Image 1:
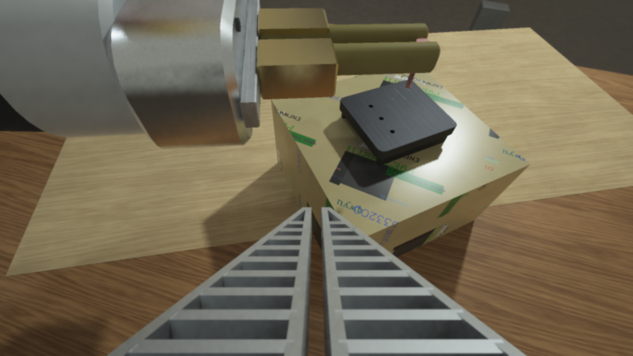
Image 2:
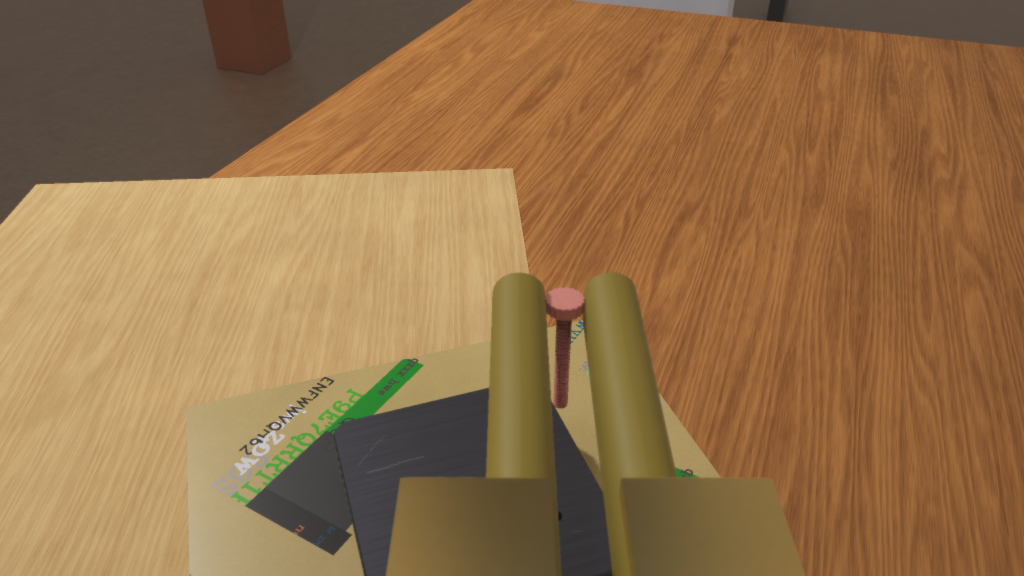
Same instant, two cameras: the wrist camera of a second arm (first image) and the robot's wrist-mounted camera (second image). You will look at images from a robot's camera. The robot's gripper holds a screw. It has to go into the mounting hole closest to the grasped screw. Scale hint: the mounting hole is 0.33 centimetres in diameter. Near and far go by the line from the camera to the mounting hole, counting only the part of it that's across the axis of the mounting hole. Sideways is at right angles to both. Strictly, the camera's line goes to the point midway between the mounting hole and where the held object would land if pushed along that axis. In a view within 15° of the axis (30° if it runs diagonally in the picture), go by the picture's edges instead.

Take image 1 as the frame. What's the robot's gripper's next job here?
It's lined up and straight, so guide it straight in.

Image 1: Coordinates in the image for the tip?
[407, 87]

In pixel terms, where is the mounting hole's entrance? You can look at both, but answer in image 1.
[392, 131]

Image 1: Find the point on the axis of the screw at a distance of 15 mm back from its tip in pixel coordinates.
[416, 62]

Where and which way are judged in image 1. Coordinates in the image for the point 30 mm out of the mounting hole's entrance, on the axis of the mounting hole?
[405, 94]

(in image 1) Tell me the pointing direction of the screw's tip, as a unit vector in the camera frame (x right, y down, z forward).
[-0.04, 0.59, 0.81]

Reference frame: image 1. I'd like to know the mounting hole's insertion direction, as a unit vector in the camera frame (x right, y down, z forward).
[-0.04, 0.59, 0.81]

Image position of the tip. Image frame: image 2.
[560, 404]

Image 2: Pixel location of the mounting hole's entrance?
[555, 516]

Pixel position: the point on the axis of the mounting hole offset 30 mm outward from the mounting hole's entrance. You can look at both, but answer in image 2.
[559, 421]

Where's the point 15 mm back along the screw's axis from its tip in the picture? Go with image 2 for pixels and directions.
[562, 346]

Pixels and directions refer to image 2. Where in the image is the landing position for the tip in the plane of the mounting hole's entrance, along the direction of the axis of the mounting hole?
[555, 516]

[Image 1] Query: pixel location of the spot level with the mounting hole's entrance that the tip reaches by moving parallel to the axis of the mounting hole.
[392, 131]

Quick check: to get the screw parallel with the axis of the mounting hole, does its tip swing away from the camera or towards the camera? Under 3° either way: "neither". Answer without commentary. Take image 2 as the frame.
neither
